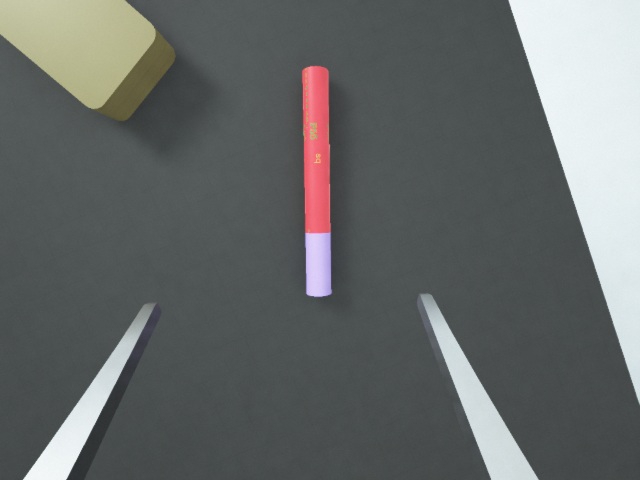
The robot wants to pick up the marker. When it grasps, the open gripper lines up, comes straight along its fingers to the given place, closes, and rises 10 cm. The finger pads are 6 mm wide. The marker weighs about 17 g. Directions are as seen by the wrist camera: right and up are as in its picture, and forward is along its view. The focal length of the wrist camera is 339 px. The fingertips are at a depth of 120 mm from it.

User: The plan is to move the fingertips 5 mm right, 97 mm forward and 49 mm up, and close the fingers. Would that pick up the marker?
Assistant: Yes
